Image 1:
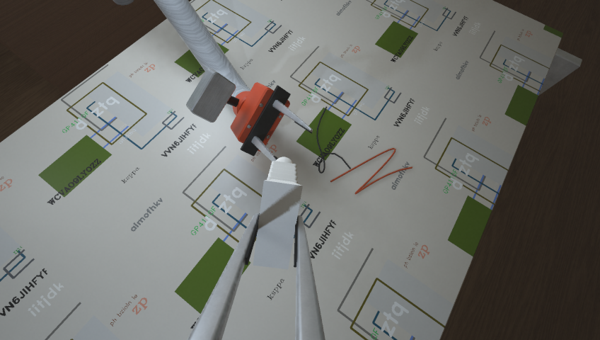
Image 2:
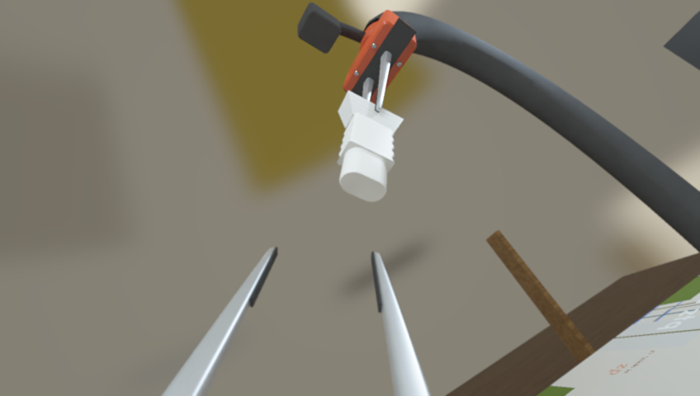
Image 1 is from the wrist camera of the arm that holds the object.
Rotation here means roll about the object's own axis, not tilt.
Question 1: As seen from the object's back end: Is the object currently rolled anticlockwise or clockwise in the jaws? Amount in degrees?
6° clockwise
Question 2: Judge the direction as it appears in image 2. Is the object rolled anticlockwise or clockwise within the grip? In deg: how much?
6° anticlockwise
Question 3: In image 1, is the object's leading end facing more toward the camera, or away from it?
away
